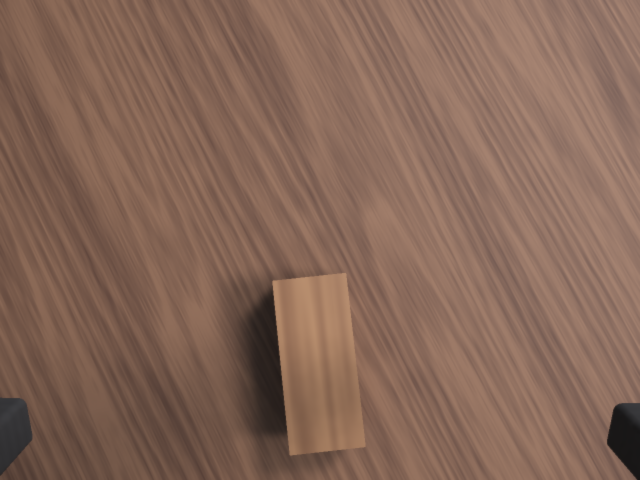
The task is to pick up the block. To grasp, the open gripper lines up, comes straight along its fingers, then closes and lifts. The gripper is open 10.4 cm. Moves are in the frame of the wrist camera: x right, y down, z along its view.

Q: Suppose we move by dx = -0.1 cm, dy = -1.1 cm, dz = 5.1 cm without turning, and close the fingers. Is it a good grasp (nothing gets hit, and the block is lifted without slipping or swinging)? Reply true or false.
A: true
